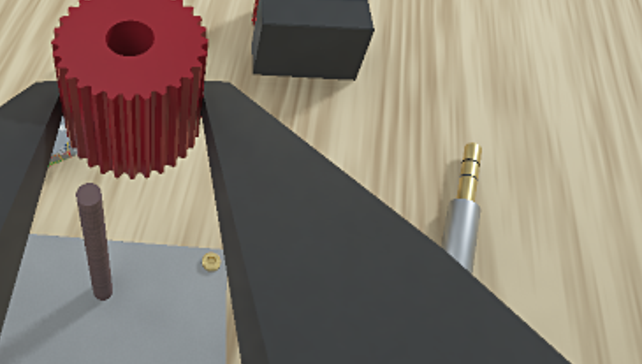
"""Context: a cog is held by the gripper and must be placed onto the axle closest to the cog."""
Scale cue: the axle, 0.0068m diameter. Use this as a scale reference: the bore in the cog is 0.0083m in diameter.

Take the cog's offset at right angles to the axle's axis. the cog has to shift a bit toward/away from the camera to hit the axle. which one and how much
away, 12.1 mm
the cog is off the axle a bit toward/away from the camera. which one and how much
toward, 12.1 mm
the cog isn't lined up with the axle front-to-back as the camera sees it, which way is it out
forward, toward the camera
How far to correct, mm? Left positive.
11.5 mm
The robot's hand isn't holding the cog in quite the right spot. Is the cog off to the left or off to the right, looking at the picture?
It's off to the right.
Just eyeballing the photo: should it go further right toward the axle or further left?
It should go further left.
